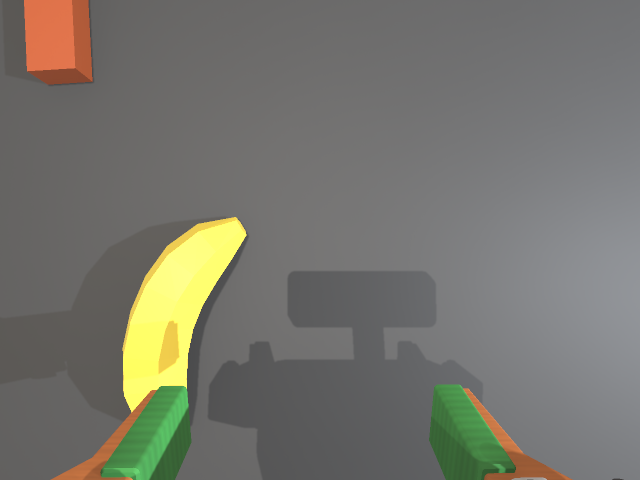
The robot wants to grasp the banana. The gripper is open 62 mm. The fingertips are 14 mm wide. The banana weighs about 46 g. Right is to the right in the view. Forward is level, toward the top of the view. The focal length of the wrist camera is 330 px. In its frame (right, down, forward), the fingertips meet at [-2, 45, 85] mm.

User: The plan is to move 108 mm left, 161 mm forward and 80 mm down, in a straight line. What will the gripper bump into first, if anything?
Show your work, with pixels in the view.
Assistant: Path of the gripper's tip: [311, 413] to [102, 21]
Height above the table: 82 mm to 2 mm
After 178 mm, a finger hits the eraser at [44, 70].
Answer: The eraser
